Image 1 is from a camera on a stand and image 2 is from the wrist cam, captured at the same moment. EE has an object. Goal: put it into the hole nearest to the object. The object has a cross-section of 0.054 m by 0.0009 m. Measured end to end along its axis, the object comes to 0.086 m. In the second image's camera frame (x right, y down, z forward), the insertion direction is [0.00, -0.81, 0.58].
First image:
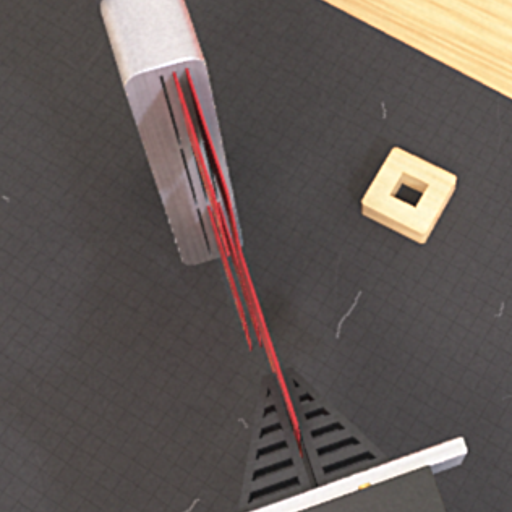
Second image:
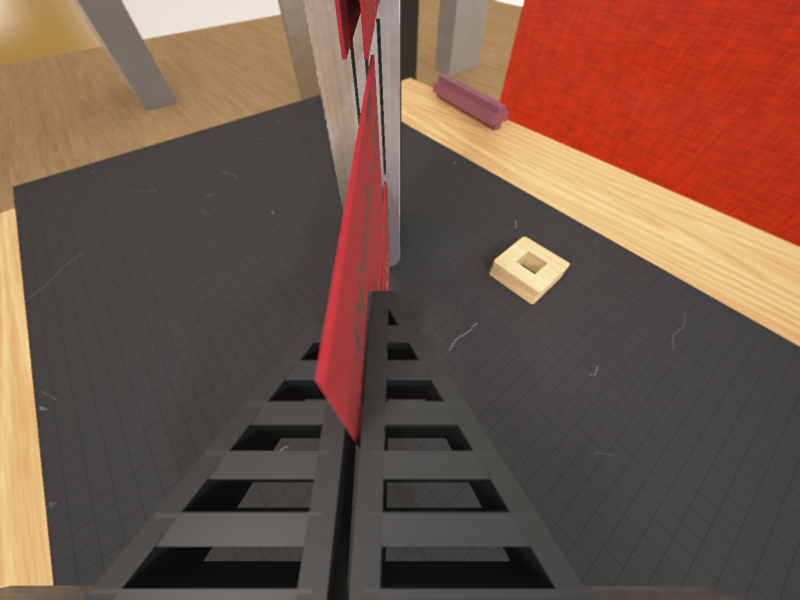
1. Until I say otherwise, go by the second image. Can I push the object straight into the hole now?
Yes. It's lined up and straight, so guide it straight in.
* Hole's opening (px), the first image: (211, 171)
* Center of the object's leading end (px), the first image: (234, 242)
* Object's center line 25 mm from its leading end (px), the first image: (252, 297)
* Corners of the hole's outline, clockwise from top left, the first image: (202, 143), (205, 142), (218, 197), (216, 198)
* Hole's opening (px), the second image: (382, 111)
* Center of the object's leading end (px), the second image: (378, 156)
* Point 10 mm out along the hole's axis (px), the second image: (381, 123)
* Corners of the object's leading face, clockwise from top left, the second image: (371, 60), (374, 60), (383, 219), (381, 219)
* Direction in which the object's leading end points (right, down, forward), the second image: [0.00, -0.81, 0.58]
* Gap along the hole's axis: 0.034 m
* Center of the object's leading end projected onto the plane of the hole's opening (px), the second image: (382, 111)
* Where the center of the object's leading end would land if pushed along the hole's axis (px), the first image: (211, 171)
